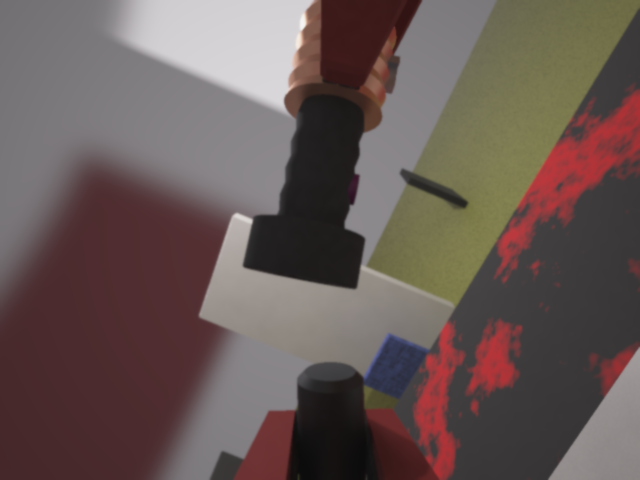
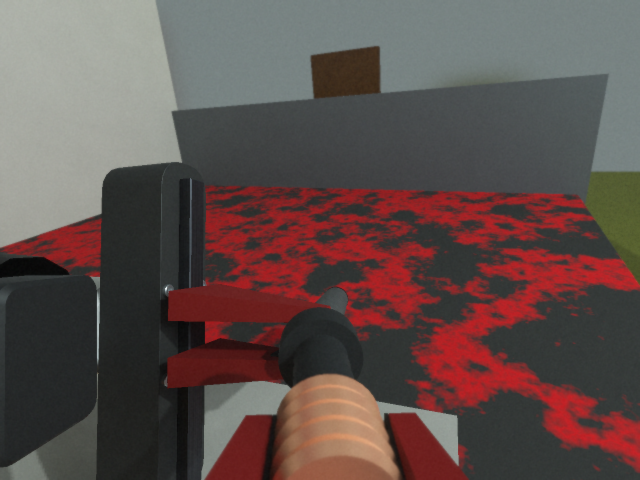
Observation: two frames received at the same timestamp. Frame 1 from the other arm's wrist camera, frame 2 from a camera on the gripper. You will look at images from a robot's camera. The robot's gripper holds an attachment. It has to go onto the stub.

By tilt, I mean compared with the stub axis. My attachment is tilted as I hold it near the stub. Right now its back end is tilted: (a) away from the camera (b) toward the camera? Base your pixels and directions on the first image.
a

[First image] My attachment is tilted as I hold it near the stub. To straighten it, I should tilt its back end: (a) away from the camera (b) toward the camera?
b

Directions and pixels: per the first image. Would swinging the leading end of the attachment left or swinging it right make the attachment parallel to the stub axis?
Right

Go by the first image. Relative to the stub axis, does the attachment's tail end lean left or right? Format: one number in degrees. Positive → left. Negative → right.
-12

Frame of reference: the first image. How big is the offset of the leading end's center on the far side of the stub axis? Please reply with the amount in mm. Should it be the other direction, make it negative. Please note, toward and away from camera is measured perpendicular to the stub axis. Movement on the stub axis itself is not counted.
5.7

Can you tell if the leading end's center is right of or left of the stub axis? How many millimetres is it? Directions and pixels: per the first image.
Left, 5.2 mm

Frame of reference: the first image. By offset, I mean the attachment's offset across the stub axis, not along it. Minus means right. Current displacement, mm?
5.2 mm
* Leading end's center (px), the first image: (299, 278)
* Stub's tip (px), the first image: (330, 370)
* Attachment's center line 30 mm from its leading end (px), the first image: (328, 132)
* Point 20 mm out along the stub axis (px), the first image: (327, 257)
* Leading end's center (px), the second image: (319, 343)
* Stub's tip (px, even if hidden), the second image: (307, 348)
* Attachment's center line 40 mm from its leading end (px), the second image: (330, 443)
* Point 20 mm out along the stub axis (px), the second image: (297, 366)
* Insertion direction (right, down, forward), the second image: [0.12, 0.04, 0.99]
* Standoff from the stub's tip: 15.7 mm
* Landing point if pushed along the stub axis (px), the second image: (324, 332)
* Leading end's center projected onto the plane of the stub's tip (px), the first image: (301, 360)

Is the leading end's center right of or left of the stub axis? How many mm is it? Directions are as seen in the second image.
Right, 5.6 mm

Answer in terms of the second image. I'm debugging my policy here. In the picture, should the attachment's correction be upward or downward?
Downward
